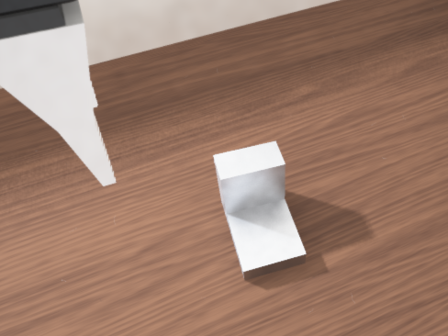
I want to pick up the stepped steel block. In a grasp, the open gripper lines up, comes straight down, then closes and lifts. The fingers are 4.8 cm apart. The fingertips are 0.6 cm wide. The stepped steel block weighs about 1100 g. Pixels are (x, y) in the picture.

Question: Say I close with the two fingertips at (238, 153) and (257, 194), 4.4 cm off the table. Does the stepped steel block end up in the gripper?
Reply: Yes.
